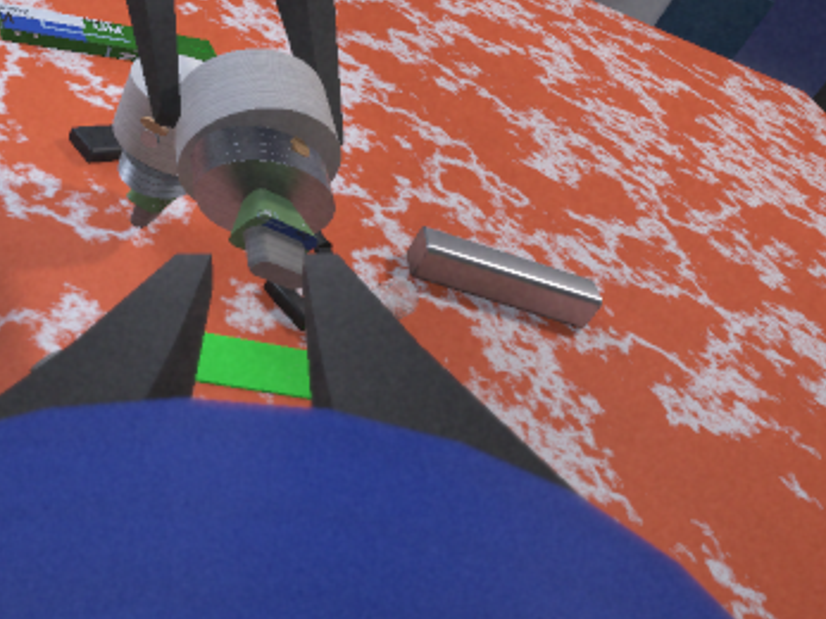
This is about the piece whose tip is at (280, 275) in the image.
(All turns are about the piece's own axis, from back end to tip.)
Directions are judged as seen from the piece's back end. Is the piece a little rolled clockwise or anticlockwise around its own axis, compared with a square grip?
Anticlockwise
